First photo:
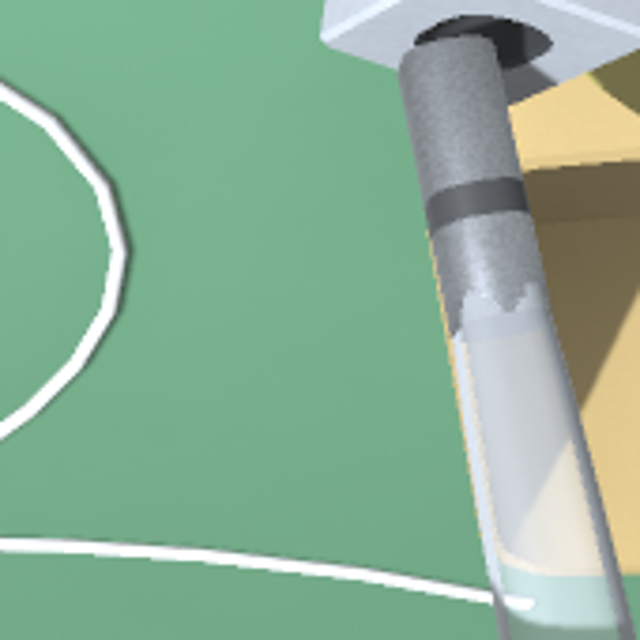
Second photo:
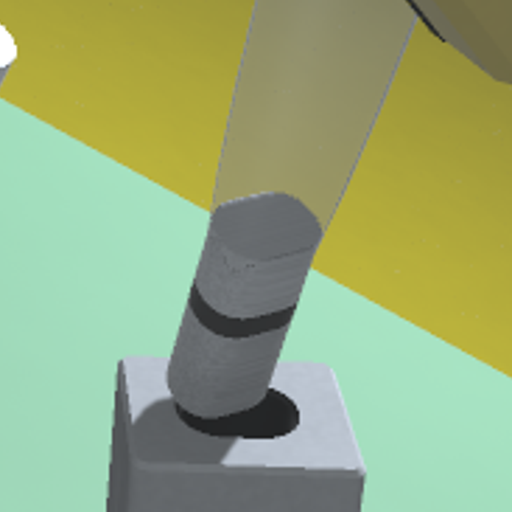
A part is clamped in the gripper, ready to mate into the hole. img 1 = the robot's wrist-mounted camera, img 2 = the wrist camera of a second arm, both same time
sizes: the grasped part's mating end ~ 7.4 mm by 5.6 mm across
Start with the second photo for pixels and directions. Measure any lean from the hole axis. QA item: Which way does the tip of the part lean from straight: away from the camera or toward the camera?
The tip leans 16° away from the camera.
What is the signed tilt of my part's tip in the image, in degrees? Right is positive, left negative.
-8°
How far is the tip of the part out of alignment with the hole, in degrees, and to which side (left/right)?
8 degrees, left
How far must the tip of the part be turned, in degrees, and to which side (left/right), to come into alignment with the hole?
8 degrees, right
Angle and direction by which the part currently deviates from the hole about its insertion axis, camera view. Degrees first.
25° counterclockwise
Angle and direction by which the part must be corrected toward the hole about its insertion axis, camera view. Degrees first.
25° clockwise
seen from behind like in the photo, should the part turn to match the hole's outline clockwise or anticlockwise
clockwise
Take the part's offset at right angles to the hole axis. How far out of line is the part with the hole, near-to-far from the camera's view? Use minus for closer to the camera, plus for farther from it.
+1.4 mm
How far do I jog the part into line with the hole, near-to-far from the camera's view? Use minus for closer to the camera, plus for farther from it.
-1.4 mm
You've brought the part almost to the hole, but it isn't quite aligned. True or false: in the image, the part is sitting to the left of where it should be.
True
